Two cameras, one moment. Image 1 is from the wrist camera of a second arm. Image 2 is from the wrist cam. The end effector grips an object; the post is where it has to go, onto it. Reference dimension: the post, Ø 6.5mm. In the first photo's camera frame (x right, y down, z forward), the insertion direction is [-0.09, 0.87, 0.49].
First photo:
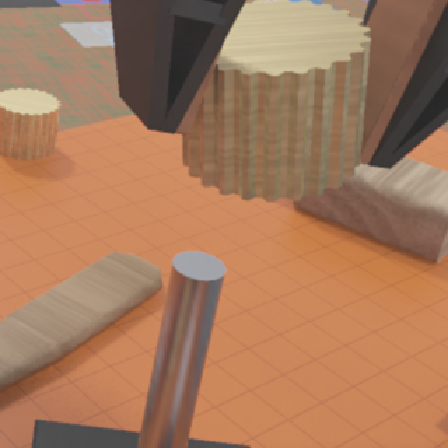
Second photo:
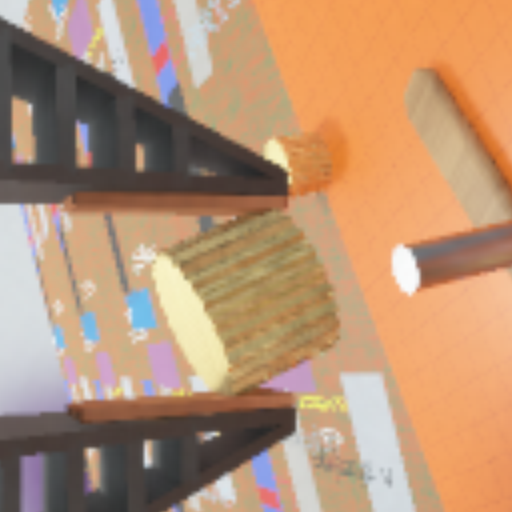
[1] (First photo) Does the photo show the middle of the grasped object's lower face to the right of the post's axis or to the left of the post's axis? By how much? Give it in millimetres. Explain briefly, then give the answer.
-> Leading end at (269, 155), post at (199, 265)
Gap along the axis ≈ 17.4 mm
Pushed straight on, it lands at (238, 288)
Its miss has a component of 43.3 px to the right
Scale that way ≈ 8.58 px/mm
Offset = 43.3 / 8.58 = 5.0 mm
=> Right, 5.0 mm

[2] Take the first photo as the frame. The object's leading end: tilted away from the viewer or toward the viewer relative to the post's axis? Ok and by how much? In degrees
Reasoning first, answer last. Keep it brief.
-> If it were straight, the object would be seen about 66° from end-on
It's seen about 60° from end-on
Its tail end leans 66 - 60 = 6° toward the viewer, so its leading end points away from the viewer
=> Away, 6°

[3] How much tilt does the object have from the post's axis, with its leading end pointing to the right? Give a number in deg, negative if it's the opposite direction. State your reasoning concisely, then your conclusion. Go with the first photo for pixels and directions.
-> Leading end at (269, 155)
10 mm back along its center line: (271, 71)
If it were straight, that would be at (289, 68)
The difference has a component of 17.0 px to the left
At about 9.93 px/mm, that's 17.0 / 9.93 = 1.7 mm
Its tail end leans asin(1.7 / 10) = 10° that way, so its leading end points to the right
=> 10

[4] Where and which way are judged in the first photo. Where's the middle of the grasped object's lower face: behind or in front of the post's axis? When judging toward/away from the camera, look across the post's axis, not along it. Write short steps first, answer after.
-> The first photo: leading end at (269, 155), post at (199, 265)
The second photo: leading end at (296, 277), post at (404, 269)
Let g be the gap along the axis, d the offset away from the first photo's camera, and s the offset to the right in the first photo
s ≈ 5.0 mm
In the first photo it looks 13.3 mm out along the axis: 0.86 g + 0.52 d - 0.01 s = 13.3
In the second photo it looks -2.2 mm across the axis (down is positive): -0.59 d - 0.81 s = -2.2
Solving: g = 17.4 mm, d = -3.1 mm
=> In front
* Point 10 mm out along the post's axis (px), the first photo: (214, 193)
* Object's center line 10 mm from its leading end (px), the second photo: (222, 312)
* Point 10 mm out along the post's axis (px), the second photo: (337, 286)
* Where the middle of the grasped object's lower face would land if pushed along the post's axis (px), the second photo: (420, 247)

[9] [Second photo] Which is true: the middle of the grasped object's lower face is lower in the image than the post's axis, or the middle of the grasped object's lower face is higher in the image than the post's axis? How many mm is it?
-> Higher, 2.3 mm

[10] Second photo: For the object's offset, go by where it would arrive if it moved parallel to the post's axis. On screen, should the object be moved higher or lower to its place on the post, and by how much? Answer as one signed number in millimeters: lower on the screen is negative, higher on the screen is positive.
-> -2.3 mm

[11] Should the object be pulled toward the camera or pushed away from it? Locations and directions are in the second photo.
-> pushed

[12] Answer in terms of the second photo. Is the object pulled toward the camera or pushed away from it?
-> pulled
